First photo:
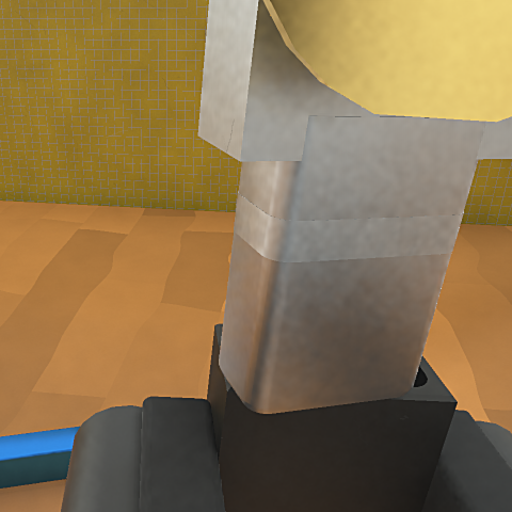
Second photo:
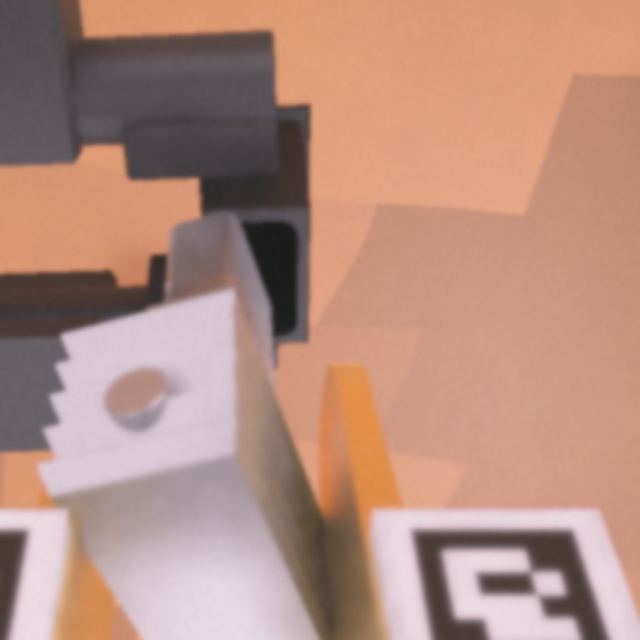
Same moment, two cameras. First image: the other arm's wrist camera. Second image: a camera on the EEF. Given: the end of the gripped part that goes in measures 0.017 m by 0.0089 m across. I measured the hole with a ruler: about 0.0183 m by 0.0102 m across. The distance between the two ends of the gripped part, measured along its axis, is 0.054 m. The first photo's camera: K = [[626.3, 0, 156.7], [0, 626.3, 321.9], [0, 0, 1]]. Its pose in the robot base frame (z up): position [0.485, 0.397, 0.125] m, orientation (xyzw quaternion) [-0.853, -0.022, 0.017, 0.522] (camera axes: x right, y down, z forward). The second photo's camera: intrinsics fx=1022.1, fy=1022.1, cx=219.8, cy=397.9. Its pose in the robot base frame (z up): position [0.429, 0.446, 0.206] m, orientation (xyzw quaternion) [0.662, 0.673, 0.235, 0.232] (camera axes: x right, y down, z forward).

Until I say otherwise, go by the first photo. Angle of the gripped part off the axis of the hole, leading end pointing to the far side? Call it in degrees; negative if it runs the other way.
0
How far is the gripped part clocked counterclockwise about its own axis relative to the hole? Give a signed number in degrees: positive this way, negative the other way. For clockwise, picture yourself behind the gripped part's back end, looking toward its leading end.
16
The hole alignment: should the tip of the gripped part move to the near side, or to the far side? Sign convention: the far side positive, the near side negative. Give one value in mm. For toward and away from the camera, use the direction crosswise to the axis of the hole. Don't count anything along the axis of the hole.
5.3
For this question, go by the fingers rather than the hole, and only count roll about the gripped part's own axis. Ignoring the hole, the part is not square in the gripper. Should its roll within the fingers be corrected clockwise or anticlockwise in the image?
Clockwise
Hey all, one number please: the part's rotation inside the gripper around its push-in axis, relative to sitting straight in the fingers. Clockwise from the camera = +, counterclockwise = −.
-18°
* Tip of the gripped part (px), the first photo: (313, 379)
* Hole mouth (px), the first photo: (326, 356)
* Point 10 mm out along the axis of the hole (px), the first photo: (345, 264)
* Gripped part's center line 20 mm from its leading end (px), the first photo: (356, 166)
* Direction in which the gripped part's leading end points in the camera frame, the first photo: [-0.06, 0.89, 0.46]
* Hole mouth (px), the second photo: (258, 282)
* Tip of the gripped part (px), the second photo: (221, 268)
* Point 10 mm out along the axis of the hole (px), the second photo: (261, 330)
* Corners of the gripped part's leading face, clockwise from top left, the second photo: (168, 226), (233, 207), (270, 308), (209, 324)
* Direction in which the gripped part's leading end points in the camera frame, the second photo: [0.00, -0.67, 0.74]
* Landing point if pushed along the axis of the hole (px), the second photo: (221, 268)
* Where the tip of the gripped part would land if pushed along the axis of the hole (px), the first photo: (313, 381)
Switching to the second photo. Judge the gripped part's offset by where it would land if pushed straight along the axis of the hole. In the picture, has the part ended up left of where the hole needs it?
Yes
